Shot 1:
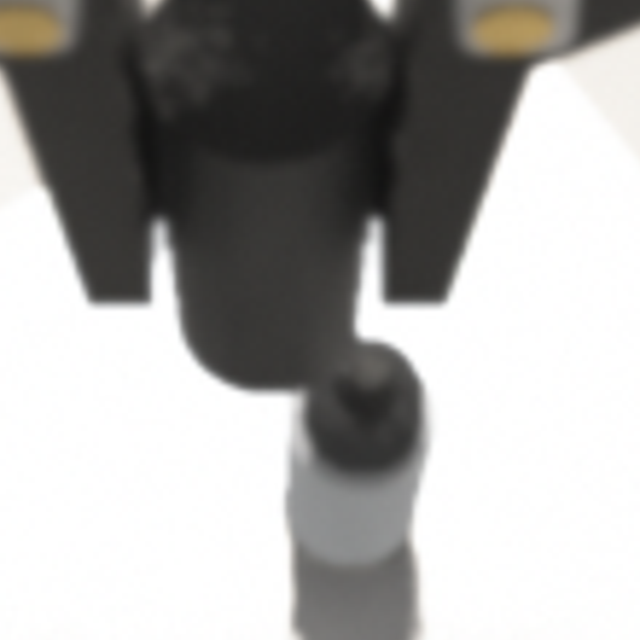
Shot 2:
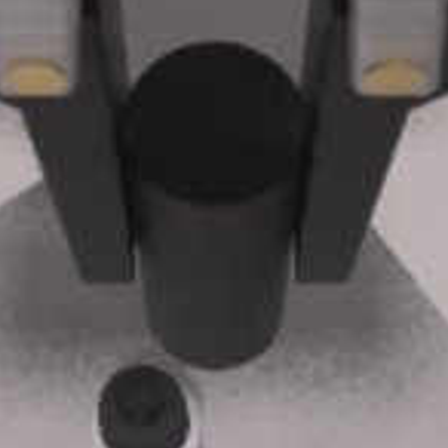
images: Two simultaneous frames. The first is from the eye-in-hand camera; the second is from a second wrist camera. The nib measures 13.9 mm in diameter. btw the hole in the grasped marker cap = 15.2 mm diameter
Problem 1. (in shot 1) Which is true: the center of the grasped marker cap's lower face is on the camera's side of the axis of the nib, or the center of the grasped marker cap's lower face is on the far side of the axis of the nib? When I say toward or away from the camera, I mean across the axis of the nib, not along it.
camera's side
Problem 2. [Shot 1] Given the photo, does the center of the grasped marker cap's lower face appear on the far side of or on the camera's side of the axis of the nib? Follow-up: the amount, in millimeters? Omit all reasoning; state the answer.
4.5 mm to the camera's side
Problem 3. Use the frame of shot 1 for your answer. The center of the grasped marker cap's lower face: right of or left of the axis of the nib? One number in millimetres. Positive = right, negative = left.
-10.5
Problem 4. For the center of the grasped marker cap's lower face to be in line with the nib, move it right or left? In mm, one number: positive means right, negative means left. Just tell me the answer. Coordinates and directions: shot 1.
10.5
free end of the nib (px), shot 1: (369, 368)
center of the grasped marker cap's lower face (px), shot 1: (267, 310)
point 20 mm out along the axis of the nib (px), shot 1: (381, 292)
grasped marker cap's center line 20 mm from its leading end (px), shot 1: (267, 217)
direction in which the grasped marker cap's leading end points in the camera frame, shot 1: [0.00, 0.27, 0.96]
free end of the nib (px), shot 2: (139, 393)
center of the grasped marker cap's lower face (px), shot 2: (214, 305)
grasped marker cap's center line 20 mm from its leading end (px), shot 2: (214, 240)
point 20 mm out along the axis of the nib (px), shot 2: (130, 344)
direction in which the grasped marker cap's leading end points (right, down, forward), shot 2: [0.00, 0.27, 0.96]
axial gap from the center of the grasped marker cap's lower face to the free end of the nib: 24.2 mm
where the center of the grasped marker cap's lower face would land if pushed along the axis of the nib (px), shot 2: (215, 368)
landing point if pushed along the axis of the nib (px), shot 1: (266, 400)
